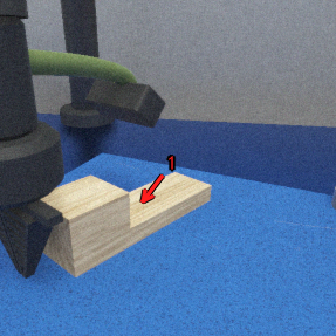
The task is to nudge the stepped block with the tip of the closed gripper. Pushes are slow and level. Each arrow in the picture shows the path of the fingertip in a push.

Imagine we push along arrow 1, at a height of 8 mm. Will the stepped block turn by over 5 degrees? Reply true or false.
true
